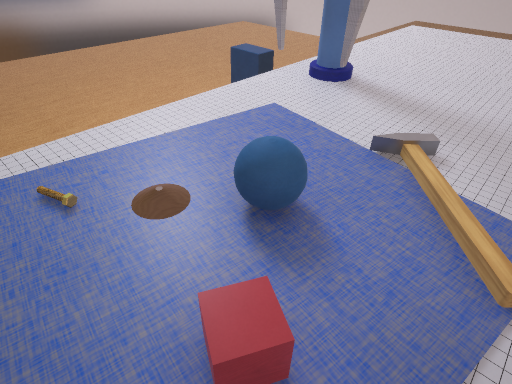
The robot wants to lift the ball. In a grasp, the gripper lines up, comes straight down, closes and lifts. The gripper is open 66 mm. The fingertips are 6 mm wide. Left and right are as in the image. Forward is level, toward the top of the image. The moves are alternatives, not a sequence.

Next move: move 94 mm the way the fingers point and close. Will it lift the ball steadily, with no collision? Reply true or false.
false

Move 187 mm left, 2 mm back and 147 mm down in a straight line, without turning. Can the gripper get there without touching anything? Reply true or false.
false

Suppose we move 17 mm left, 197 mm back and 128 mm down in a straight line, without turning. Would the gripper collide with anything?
Yes.
